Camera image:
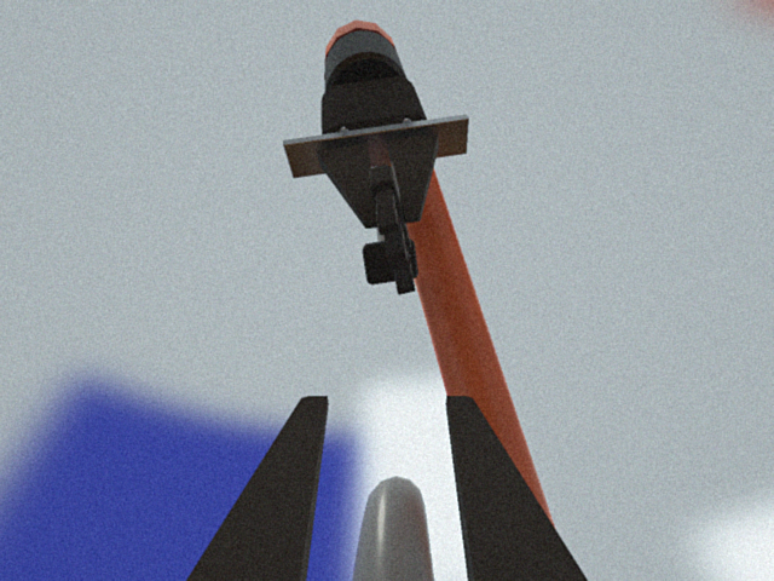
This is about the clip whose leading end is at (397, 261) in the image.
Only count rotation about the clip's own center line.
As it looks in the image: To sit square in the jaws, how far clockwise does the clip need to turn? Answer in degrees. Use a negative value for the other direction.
8

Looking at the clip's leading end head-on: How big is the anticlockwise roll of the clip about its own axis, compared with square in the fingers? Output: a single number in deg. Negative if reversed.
8
